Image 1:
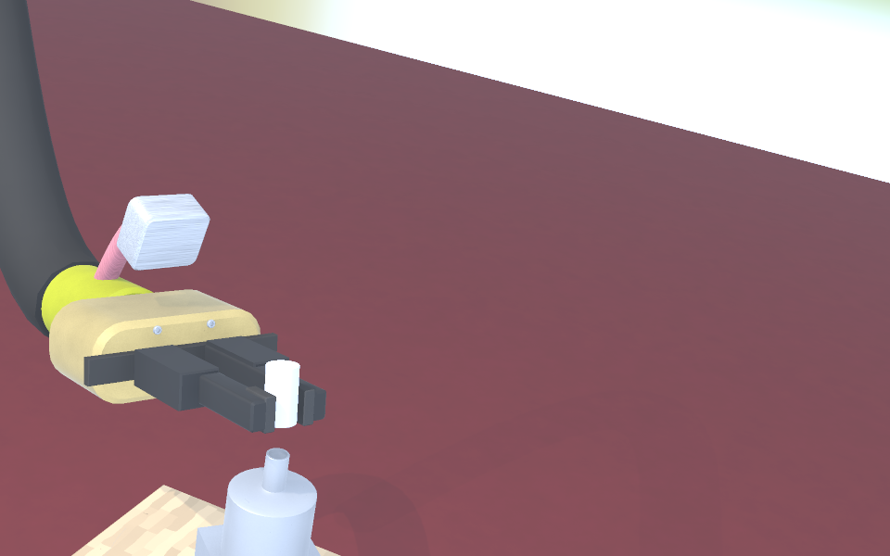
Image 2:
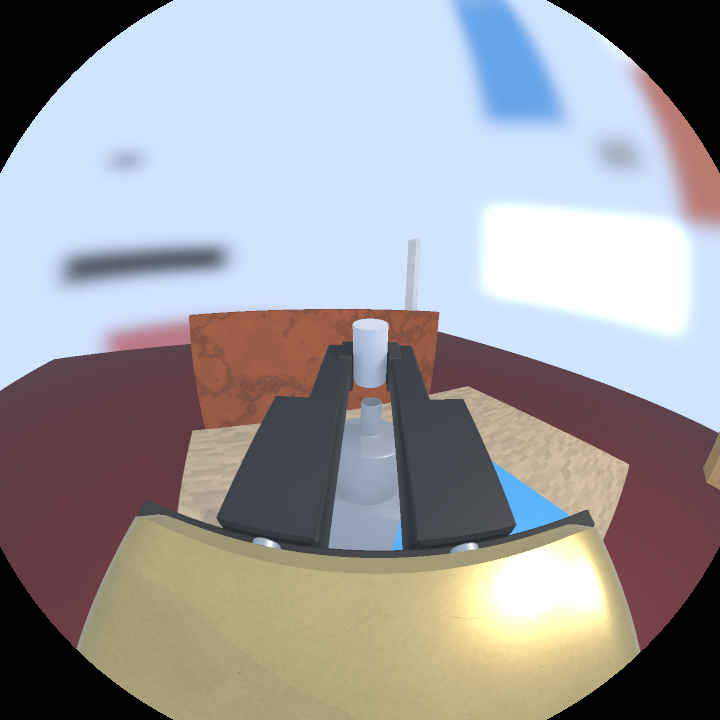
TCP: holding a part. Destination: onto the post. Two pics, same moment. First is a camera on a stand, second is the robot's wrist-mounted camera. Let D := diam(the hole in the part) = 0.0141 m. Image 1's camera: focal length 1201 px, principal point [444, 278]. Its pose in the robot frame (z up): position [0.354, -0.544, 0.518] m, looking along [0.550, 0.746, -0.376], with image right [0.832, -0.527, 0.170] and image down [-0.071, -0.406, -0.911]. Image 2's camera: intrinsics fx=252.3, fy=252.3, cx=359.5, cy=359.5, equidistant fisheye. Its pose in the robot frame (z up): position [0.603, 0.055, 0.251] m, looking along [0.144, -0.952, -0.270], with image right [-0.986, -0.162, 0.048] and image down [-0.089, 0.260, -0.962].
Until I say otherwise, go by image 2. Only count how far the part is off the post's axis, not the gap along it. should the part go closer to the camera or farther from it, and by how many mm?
farther from the camera, 5 mm
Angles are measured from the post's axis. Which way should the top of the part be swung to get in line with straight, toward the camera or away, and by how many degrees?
Away from the camera, 12°
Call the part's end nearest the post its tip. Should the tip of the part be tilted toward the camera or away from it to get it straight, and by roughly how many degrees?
Toward the camera, 12°
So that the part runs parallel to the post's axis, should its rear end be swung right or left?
right
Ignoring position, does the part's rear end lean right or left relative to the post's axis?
left
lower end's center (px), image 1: [279, 422]
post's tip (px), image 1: [278, 453]
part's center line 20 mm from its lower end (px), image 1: [281, 385]
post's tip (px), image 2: [371, 401]
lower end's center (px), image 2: [369, 379]
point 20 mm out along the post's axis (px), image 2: [374, 368]
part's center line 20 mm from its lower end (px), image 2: [370, 344]
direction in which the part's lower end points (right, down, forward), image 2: [0.01, 0.89, 0.46]
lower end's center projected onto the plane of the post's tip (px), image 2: [368, 405]
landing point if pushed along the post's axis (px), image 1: [276, 448]
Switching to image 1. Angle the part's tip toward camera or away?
away
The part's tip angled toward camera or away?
toward
